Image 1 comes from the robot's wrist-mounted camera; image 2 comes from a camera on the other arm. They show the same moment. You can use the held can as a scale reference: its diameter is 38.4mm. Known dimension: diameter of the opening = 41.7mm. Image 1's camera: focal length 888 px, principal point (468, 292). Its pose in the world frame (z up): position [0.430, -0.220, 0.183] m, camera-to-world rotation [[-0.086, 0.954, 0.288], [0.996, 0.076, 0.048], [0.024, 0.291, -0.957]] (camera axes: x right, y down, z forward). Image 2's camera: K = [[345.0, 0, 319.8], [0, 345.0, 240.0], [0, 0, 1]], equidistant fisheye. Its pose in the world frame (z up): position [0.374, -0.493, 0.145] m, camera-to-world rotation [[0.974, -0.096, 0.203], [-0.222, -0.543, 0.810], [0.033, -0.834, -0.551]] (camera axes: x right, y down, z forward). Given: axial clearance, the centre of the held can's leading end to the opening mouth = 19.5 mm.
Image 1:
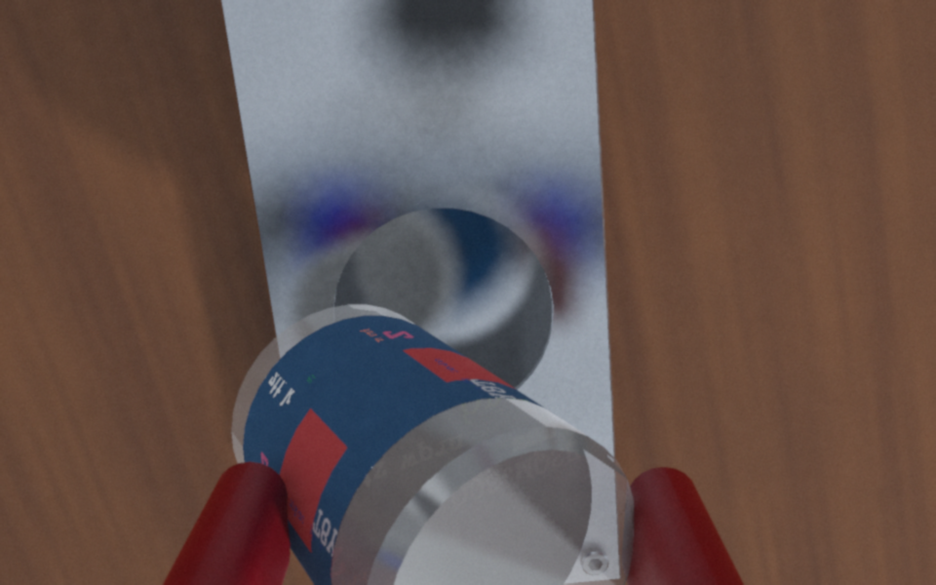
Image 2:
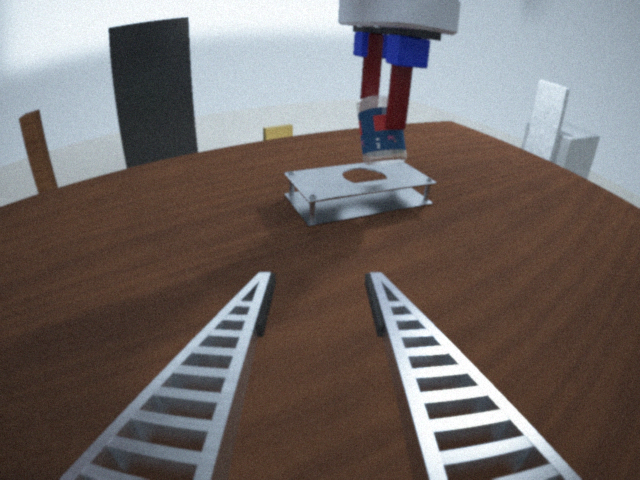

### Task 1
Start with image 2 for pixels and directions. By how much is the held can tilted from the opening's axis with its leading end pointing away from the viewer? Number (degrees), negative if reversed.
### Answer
-25
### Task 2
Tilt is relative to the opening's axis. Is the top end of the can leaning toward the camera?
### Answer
No
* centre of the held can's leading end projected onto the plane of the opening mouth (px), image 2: (382, 182)
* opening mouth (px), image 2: (364, 175)
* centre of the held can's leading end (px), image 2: (385, 162)
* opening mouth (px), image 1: (443, 316)
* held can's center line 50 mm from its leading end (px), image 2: (378, 107)
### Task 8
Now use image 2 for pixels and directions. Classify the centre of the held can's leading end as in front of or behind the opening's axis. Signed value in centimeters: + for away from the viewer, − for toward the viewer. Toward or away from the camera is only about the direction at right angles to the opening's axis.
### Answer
-1.08
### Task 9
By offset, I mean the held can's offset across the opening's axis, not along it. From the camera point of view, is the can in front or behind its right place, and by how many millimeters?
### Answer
In front, 10.8 mm
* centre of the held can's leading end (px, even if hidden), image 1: (340, 409)
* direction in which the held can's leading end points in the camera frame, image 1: [-0.49, -0.26, 0.83]
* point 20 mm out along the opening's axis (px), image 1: (443, 353)
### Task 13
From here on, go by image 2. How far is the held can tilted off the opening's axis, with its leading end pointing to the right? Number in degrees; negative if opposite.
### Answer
13
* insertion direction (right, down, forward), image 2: [-0.03, 0.83, 0.55]
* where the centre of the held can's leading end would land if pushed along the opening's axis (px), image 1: (351, 367)
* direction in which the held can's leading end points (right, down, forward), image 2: [0.11, 0.99, 0.11]
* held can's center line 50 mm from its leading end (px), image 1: (490, 556)
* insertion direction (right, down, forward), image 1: [-0.02, -0.29, 0.96]
